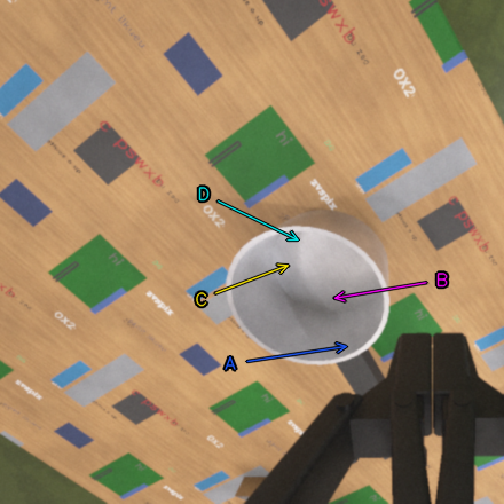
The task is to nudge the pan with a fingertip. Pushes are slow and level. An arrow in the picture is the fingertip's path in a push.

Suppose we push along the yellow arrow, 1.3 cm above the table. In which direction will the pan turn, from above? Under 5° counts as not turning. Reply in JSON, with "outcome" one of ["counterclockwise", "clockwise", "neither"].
{"outcome": "clockwise"}
